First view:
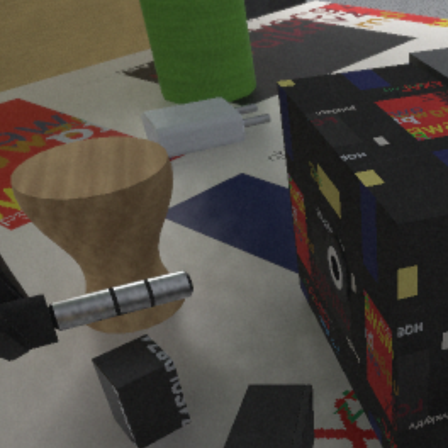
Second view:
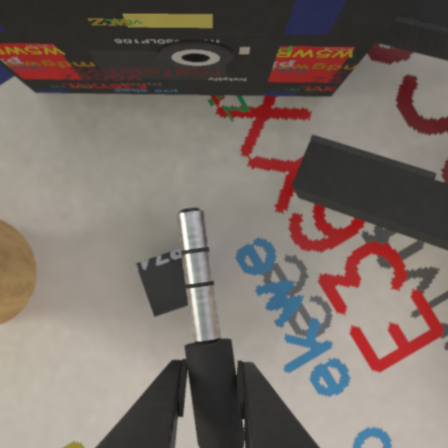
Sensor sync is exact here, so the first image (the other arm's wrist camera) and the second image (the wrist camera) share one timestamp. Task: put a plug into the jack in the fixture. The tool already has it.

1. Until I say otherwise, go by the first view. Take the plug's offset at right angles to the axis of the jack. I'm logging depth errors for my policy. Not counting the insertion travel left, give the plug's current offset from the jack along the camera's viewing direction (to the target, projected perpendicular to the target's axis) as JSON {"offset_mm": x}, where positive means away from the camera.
{"offset_mm": -2.0}
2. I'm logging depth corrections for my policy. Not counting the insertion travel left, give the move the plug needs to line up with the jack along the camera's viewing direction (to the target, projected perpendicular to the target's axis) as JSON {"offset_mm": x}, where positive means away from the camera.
{"offset_mm": 2.0}
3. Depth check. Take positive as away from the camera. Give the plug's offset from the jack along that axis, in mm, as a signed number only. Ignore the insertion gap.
-2.0
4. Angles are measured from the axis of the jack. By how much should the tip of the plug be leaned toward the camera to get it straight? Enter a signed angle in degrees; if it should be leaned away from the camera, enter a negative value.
10°
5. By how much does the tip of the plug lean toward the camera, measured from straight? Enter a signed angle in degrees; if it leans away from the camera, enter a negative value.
-10°
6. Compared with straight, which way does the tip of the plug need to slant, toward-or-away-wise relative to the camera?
Toward the camera
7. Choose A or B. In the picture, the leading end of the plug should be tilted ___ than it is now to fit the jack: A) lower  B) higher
A
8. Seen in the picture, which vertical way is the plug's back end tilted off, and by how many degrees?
Down, 2°
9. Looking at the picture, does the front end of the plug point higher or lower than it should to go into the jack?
higher
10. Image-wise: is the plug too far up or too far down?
Too far up
